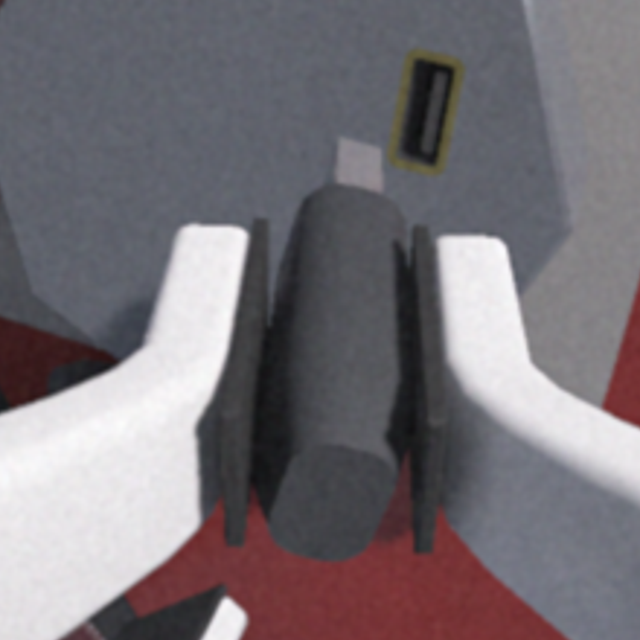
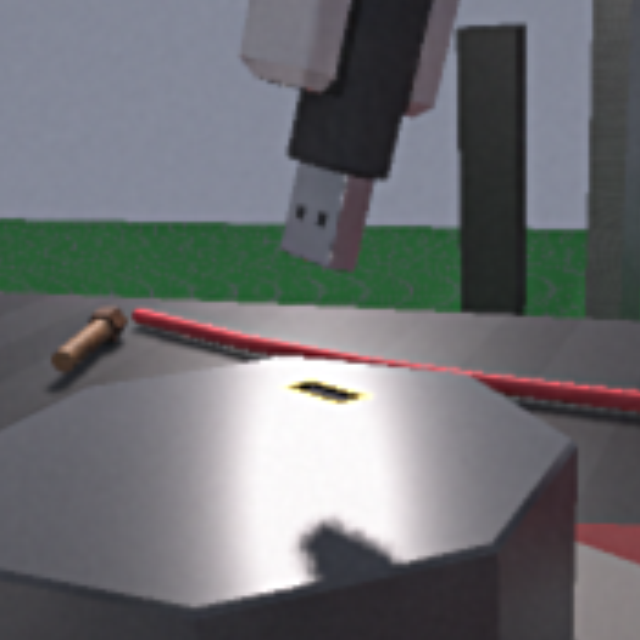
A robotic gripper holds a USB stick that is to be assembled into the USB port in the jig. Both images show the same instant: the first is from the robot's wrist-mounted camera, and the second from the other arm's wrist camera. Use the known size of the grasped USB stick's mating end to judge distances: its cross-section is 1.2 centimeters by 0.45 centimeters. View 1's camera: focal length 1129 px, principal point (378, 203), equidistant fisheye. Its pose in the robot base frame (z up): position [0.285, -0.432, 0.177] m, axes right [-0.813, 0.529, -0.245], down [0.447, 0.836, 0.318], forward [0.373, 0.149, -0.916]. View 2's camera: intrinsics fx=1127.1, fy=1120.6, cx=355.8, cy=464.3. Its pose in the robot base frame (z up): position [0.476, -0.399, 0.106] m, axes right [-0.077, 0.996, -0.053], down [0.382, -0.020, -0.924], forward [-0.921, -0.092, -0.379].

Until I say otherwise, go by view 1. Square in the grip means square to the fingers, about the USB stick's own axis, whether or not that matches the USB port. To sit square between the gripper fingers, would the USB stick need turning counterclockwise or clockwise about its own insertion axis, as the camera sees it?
Counterclockwise
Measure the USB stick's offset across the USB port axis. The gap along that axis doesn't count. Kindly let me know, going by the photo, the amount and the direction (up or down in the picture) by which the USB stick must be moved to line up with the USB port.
Up, 3.5 mm
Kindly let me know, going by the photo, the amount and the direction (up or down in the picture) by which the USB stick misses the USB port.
Down, 3.5 mm
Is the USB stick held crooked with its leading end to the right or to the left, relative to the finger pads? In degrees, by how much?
0 degrees
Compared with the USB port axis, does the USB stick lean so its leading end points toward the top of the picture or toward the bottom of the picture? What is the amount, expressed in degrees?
up, 9 degrees
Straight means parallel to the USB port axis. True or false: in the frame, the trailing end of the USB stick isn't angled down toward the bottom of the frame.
False
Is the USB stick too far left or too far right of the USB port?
left
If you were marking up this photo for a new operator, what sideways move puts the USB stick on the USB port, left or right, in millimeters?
Right, 4.2 mm
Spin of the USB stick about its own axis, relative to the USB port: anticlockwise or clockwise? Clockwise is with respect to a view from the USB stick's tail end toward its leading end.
clockwise
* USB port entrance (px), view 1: (425, 113)
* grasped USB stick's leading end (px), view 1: (342, 193)
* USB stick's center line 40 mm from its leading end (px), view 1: (332, 457)
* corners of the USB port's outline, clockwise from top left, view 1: (414, 56), (456, 66), (436, 168), (395, 158)
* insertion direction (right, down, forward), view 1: [0.25, -0.32, 0.92]
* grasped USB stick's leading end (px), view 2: (316, 261)
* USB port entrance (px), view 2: (325, 391)
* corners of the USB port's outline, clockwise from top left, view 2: (284, 387), (310, 379), (367, 396), (341, 405)
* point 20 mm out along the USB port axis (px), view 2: (315, 252)
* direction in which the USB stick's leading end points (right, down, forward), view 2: [-0.22, 0.94, 0.27]
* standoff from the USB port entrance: 20.0 mm
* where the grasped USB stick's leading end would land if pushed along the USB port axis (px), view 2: (326, 404)
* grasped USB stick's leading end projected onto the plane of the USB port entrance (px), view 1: (389, 140)
